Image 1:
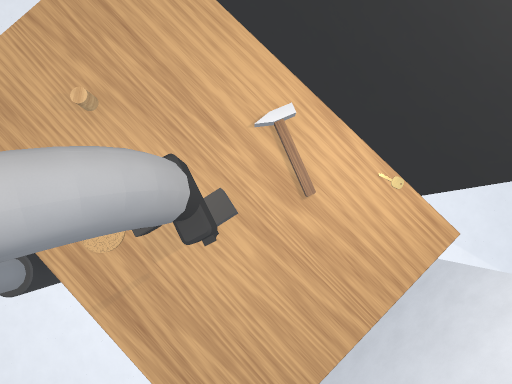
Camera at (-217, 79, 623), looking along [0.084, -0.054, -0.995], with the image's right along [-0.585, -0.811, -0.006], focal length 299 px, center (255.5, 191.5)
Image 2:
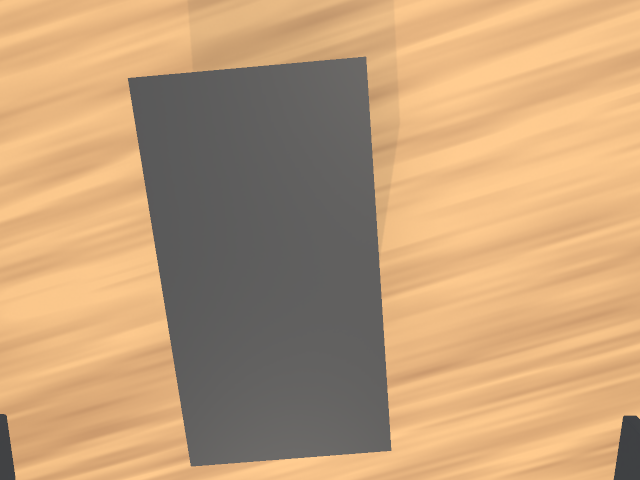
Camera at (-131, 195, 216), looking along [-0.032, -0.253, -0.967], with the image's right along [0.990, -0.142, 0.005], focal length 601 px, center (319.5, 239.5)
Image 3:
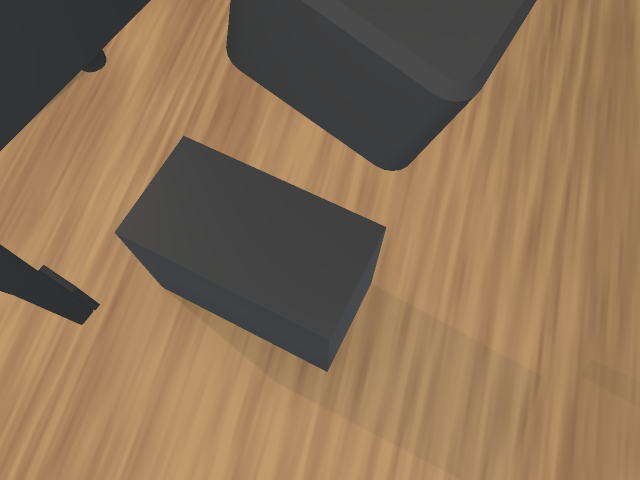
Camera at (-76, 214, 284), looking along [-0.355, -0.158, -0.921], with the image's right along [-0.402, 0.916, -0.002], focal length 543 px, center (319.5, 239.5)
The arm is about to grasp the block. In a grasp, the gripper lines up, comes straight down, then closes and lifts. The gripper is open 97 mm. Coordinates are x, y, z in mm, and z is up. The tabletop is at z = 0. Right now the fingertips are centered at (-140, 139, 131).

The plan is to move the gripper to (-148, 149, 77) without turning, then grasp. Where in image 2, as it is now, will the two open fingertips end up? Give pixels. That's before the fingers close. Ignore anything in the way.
(76, 286) and (475, 287)

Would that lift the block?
No.
